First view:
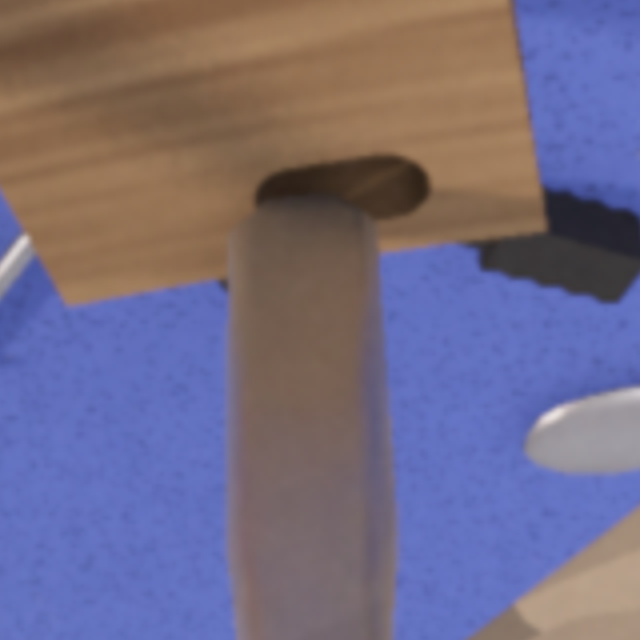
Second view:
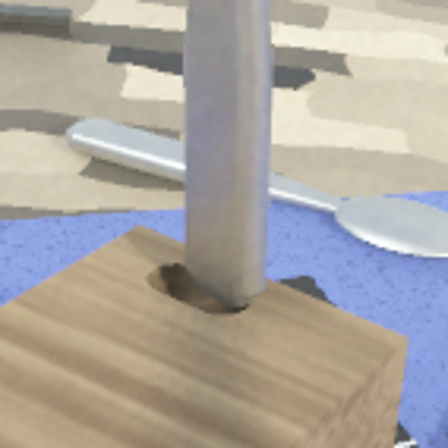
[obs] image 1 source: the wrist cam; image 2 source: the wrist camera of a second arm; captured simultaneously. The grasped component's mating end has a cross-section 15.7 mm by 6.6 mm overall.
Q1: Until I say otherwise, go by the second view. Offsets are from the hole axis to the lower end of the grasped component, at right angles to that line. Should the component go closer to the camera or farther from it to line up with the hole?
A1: Farther
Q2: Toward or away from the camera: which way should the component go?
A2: Away from the camera
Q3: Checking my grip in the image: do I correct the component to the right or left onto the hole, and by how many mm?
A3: Left, 4.3 mm
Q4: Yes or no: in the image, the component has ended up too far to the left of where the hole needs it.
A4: No
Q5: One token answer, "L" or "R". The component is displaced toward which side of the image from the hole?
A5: R
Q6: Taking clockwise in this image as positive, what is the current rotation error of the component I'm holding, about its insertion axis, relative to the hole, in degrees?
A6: +8°
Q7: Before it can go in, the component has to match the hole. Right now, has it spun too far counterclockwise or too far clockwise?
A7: clockwise
